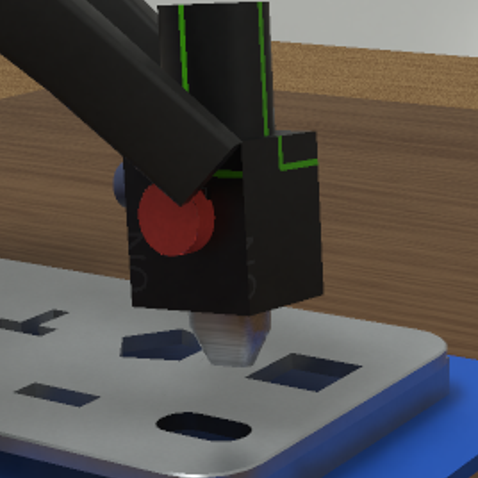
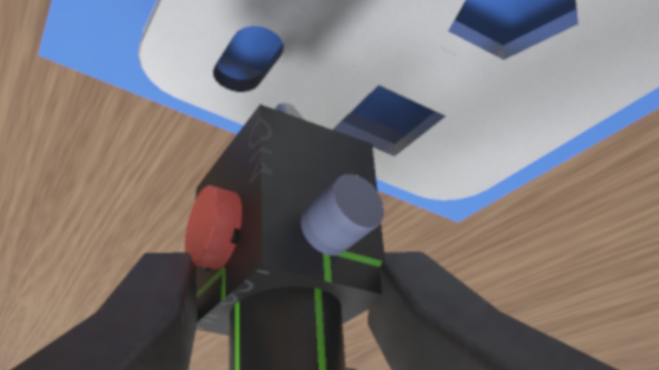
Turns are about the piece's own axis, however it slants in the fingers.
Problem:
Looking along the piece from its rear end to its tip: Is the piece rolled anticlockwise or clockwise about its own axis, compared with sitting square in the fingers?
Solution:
clockwise
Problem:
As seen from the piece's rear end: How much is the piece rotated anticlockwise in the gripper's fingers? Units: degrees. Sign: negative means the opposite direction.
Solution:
-27
